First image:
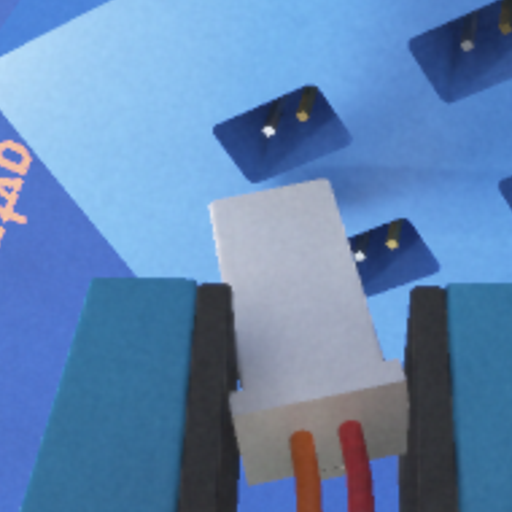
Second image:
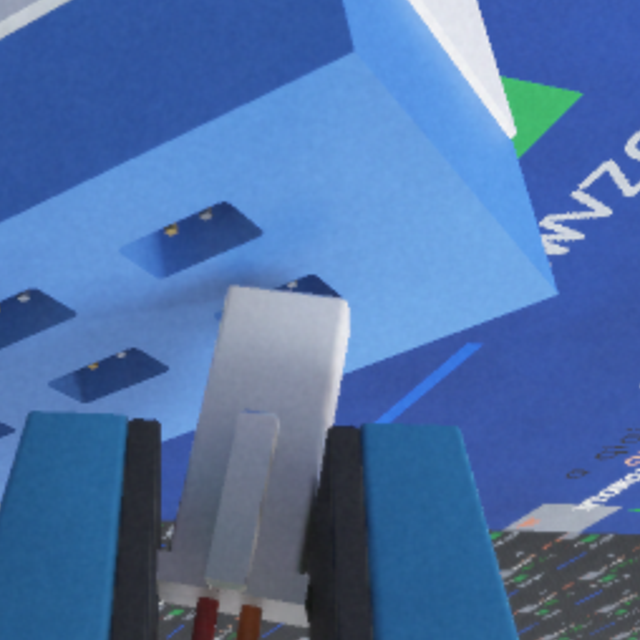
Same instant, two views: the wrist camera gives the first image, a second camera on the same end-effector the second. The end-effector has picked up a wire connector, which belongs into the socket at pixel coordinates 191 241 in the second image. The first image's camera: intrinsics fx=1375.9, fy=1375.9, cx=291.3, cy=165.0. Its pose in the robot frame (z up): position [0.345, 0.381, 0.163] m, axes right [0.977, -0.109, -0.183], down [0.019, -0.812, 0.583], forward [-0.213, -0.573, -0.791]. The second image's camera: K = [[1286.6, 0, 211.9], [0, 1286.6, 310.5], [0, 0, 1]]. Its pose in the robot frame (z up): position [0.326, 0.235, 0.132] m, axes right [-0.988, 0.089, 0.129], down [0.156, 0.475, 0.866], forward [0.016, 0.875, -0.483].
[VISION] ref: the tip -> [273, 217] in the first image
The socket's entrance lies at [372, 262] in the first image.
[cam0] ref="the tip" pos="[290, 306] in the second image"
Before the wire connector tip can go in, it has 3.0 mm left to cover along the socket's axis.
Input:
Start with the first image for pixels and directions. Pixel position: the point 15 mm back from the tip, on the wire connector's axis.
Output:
[305, 348]
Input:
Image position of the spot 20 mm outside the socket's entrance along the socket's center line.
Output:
[331, 456]
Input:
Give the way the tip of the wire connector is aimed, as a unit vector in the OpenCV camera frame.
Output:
[-0.15, -0.54, 0.83]
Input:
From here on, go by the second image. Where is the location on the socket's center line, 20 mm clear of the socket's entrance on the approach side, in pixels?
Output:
[228, 502]
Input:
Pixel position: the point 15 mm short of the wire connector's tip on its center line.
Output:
[252, 493]
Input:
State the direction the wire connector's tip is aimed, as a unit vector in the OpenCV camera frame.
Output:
[0.20, -0.88, 0.43]
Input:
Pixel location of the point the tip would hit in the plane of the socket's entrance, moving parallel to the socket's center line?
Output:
[284, 273]
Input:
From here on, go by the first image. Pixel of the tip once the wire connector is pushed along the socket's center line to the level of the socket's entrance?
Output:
[281, 193]
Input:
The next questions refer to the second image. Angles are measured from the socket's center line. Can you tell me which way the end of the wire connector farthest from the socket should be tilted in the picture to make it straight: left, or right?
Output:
Right
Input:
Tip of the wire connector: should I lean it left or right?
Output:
Left.
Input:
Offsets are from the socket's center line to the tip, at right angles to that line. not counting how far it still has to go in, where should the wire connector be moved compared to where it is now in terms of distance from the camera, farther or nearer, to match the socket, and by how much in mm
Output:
nearer, 7 mm
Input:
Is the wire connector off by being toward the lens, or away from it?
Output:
Away from the lens, 7 mm.
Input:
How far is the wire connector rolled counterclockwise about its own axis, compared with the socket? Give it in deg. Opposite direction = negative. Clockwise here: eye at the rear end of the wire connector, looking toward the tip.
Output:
-25
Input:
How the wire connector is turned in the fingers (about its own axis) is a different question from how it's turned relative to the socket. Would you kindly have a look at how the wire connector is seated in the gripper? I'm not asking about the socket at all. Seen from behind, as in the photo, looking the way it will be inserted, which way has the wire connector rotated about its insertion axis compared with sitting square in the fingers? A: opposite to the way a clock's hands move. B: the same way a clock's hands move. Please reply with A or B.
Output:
A
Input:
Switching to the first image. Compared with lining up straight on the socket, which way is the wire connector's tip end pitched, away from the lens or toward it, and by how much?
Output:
Away from the lens, 7°
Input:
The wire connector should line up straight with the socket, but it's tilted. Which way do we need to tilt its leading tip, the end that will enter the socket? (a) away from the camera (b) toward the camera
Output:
b
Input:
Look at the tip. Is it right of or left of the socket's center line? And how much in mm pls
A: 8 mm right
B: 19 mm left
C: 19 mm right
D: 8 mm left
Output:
D
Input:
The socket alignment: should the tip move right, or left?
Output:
Right
